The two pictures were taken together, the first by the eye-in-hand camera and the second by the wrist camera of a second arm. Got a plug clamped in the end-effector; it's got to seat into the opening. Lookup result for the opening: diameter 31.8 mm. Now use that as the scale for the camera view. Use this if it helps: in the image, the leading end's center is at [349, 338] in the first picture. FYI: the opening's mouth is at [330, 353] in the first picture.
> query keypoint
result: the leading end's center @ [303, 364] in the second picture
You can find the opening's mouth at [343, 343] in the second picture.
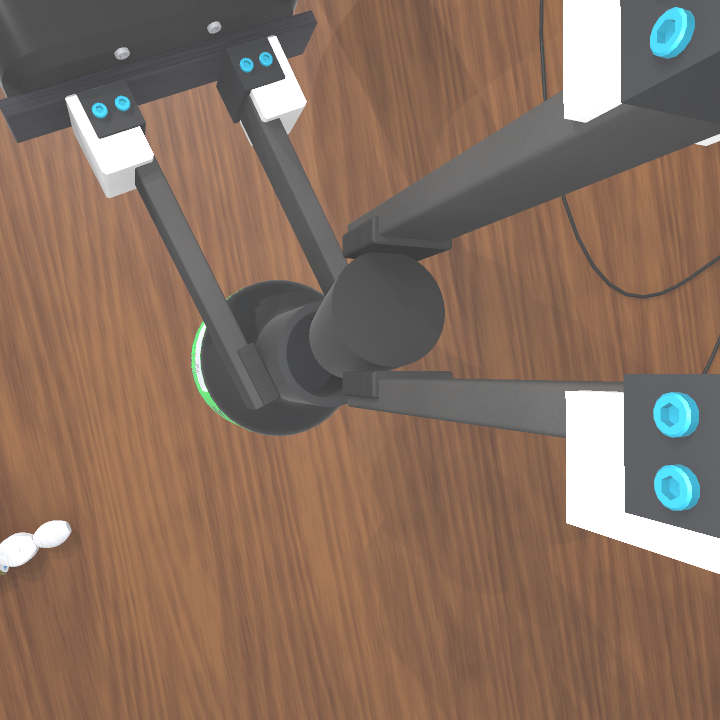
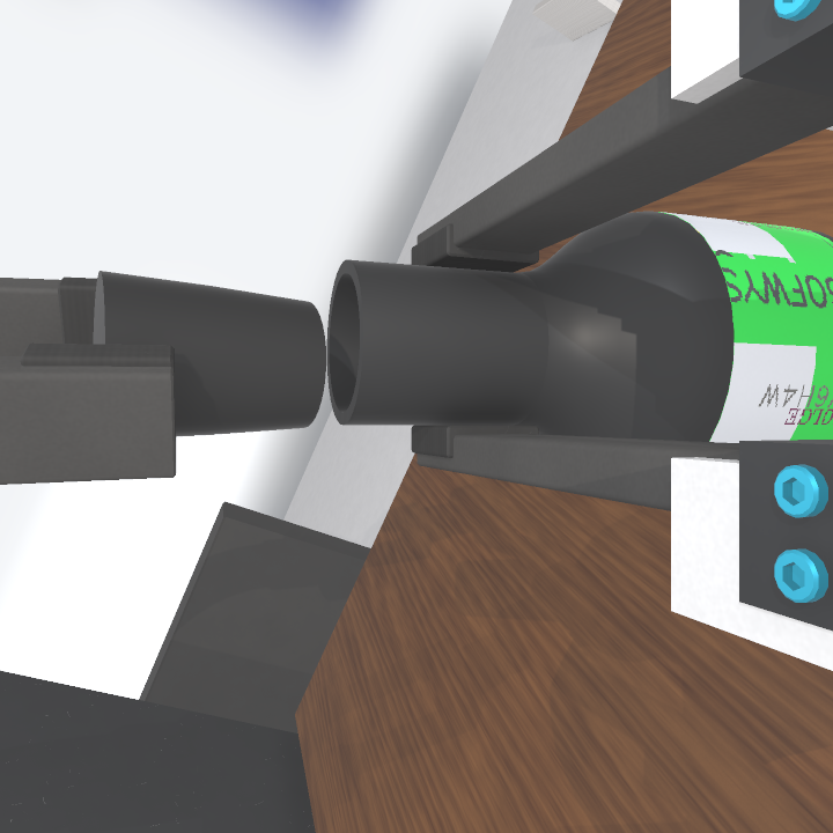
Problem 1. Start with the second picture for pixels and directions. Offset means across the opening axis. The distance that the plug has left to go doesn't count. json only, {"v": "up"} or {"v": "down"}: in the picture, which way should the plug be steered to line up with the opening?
{"v": "up"}
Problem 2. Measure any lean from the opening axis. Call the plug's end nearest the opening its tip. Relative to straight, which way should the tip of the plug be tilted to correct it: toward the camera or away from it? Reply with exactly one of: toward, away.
toward
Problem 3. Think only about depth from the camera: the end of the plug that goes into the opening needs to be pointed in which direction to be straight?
Toward the camera
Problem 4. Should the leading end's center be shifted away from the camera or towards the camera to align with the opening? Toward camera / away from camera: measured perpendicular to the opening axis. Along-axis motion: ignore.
away
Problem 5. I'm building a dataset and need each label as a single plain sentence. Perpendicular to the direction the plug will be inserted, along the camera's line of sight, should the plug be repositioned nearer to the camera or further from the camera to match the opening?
It should be repositioned further from the camera.
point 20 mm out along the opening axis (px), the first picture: [350, 351]
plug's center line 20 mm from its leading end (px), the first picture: [366, 325]
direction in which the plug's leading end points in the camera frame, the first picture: [-0.28, 0.17, 0.95]
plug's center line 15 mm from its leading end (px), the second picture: [235, 362]
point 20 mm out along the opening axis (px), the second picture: [253, 339]
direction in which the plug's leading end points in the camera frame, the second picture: [0.88, 0.01, 0.47]
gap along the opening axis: 9.4 mm
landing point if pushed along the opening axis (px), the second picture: [345, 366]
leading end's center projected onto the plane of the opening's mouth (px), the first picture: [340, 339]
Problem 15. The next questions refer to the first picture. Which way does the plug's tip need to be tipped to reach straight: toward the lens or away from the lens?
Toward the lens, by 3.1°.
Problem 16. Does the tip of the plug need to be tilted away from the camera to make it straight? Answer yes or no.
no
